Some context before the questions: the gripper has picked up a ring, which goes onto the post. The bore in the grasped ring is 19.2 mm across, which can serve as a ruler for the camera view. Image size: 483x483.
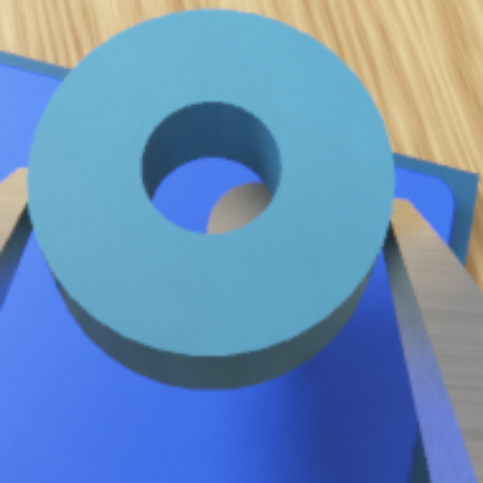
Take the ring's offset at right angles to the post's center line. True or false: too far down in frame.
False
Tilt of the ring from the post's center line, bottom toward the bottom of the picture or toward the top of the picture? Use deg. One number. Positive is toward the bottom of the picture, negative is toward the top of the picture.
5
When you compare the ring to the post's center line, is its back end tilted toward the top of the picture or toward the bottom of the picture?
Up
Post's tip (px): [256, 230]
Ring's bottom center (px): [212, 217]
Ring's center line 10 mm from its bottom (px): [211, 191]
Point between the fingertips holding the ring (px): [212, 198]
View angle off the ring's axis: 20°
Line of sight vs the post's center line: 15°
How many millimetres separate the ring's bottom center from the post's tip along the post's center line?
Hard to tell from nearly end-on: probably 0 to 16 mm. A look from the side would help.
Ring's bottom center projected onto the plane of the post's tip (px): [212, 223]
